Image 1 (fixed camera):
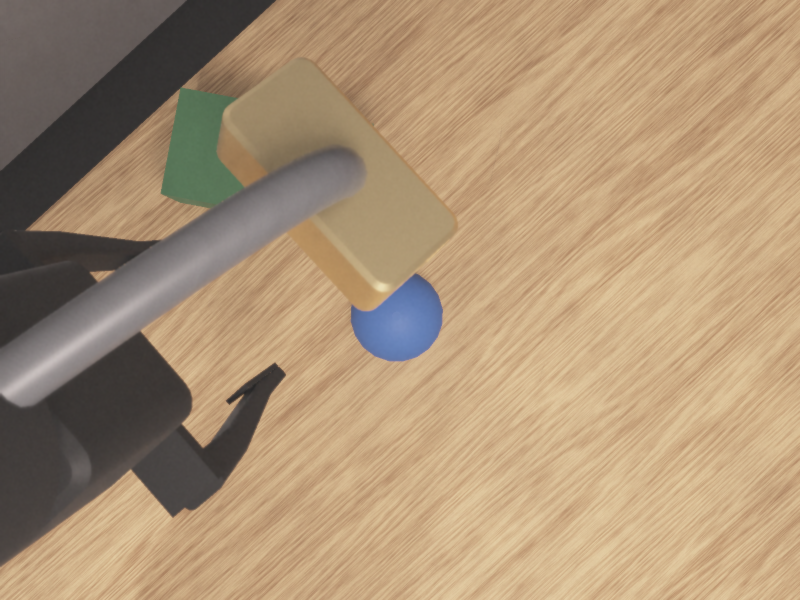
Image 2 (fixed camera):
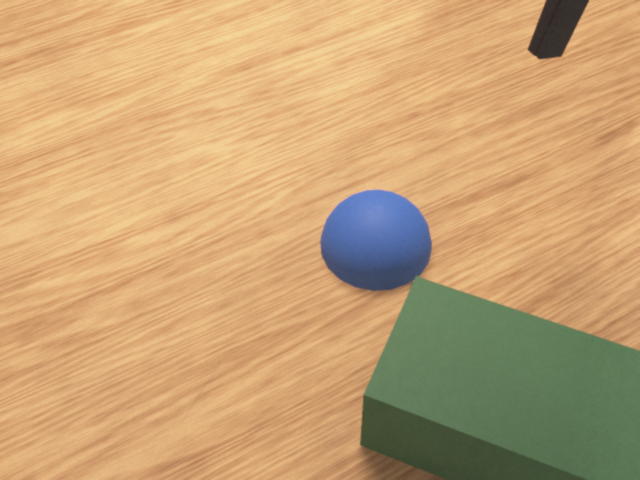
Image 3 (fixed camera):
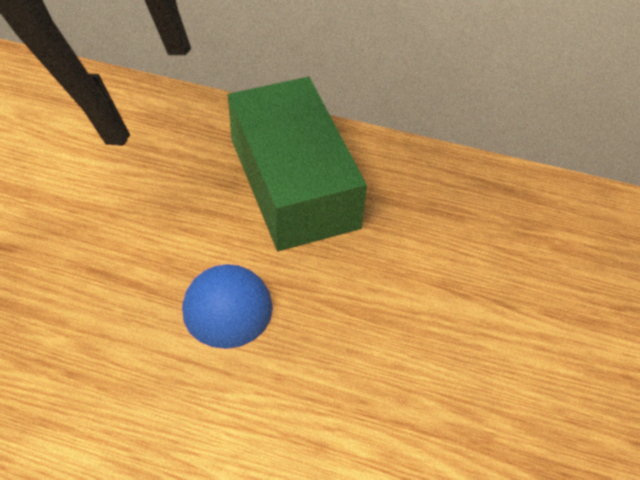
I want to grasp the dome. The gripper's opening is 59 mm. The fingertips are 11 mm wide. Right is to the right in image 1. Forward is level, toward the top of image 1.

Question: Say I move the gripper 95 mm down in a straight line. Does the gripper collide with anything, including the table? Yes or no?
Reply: Yes
